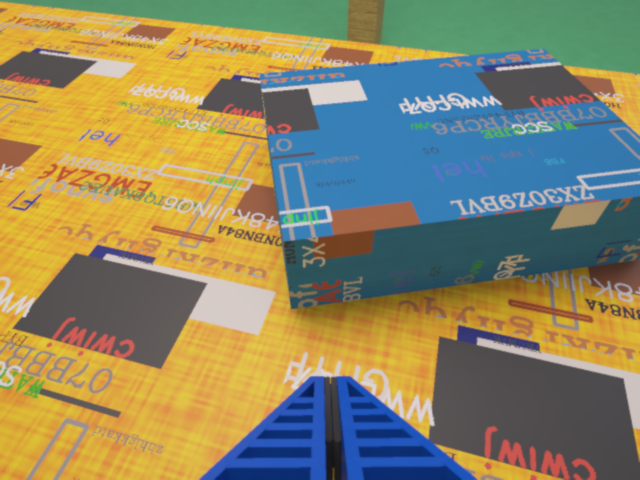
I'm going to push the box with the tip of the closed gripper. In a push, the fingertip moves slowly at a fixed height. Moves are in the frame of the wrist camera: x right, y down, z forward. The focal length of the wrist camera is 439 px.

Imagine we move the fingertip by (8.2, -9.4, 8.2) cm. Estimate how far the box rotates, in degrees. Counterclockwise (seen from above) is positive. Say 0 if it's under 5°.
11

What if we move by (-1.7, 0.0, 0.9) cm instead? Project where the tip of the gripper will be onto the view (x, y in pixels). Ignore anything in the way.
(279, 384)

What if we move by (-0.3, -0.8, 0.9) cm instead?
(321, 360)

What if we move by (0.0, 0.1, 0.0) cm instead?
(330, 397)

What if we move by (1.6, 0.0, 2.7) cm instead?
(370, 369)
